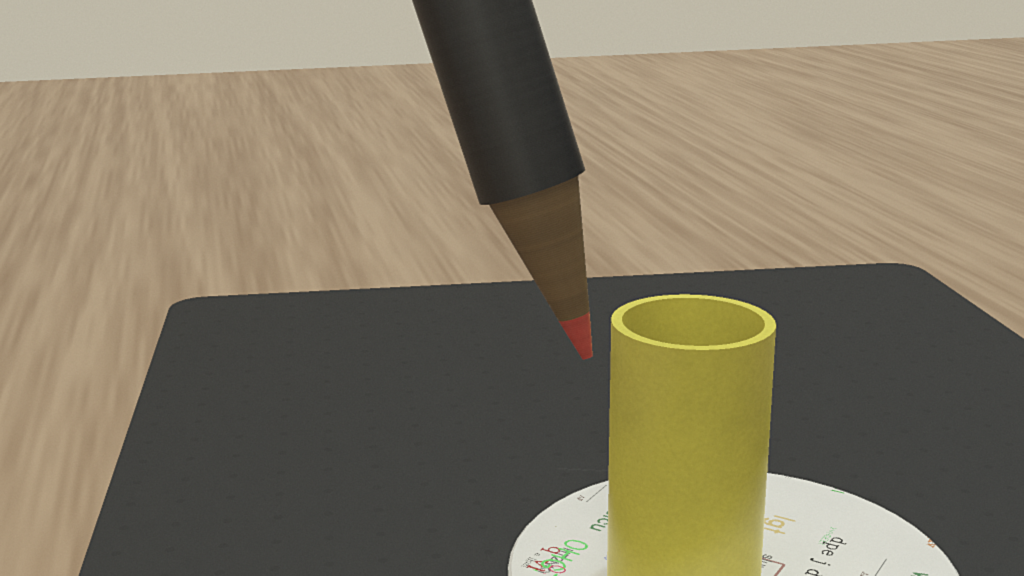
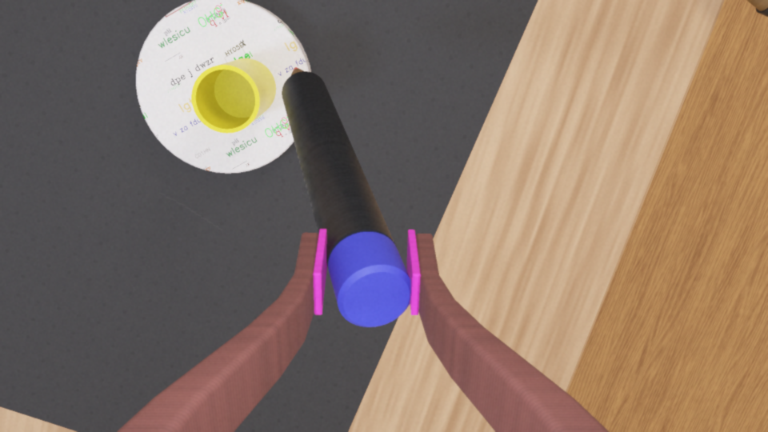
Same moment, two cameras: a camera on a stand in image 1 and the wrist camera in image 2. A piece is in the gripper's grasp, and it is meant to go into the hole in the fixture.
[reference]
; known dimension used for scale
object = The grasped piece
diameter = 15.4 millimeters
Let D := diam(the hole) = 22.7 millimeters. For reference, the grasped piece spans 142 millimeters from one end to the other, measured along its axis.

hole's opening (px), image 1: (692, 320)
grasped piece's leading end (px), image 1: (587, 357)
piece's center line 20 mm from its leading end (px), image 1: (544, 224)
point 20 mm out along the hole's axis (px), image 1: (697, 199)
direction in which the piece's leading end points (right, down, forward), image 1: [0.31, 0.93, 0.18]
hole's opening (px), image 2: (225, 99)
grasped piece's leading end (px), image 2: (295, 68)
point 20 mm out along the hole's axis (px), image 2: (213, 105)
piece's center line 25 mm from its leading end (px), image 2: (304, 92)
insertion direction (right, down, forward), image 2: [-0.02, -0.27, 0.96]
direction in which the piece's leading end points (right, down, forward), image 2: [-0.22, -0.50, 0.84]
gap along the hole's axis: 3.1 mm
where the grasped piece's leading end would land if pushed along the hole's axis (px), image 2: (296, 68)
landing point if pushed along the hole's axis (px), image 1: (587, 377)
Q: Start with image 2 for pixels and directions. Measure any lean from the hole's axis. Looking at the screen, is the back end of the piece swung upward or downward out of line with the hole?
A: downward
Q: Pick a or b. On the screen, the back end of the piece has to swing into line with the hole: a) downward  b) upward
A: b
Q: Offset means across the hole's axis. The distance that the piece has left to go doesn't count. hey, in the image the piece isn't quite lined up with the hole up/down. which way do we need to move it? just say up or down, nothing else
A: down
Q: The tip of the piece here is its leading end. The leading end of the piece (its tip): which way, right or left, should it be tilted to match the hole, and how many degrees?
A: Right, 12°
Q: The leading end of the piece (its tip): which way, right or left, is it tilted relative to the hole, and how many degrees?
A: Left, 12°
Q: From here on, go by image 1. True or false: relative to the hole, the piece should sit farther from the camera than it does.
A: True
